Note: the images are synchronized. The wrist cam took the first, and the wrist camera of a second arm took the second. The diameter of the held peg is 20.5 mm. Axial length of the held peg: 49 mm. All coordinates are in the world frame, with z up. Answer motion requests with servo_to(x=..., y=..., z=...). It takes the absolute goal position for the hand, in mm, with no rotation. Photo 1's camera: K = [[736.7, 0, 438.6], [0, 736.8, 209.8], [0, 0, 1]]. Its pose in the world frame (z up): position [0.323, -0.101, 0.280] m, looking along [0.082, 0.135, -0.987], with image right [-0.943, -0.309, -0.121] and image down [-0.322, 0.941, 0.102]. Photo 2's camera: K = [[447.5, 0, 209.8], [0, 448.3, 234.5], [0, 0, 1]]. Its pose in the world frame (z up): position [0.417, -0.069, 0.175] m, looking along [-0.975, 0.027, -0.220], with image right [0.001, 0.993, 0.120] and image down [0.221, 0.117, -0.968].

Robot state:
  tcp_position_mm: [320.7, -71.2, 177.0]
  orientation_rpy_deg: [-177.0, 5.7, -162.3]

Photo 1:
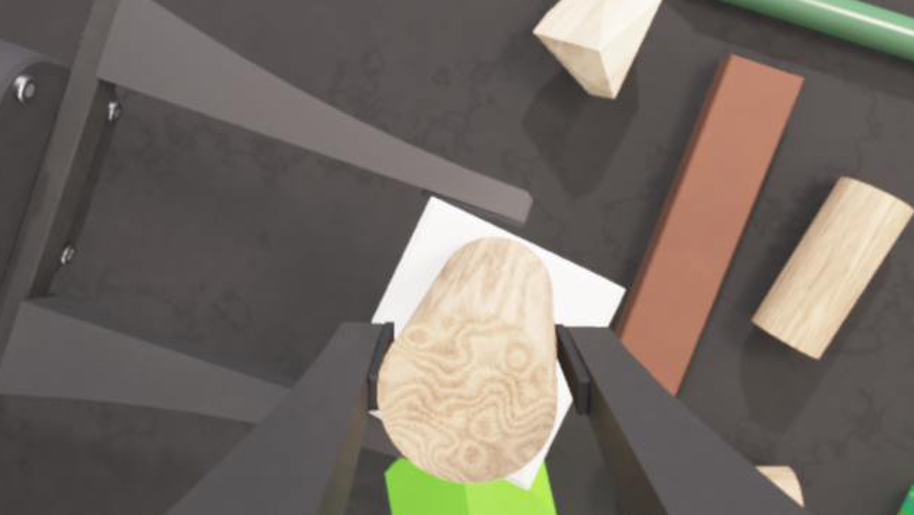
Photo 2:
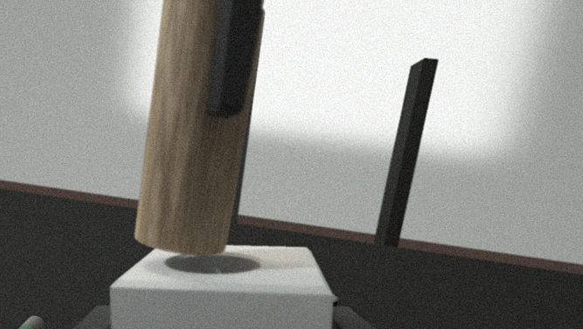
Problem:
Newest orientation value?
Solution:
[-177.0, 5.7, -162.3]
